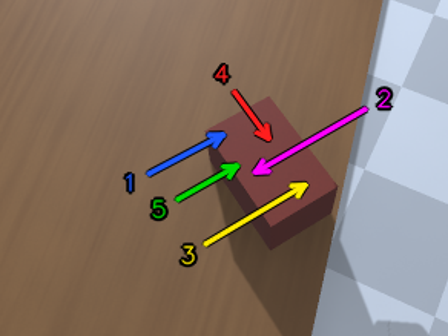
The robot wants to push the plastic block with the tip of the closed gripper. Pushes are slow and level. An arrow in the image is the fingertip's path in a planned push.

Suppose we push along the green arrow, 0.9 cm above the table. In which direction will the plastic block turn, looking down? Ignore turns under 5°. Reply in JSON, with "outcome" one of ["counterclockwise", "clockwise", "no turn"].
{"outcome": "clockwise"}
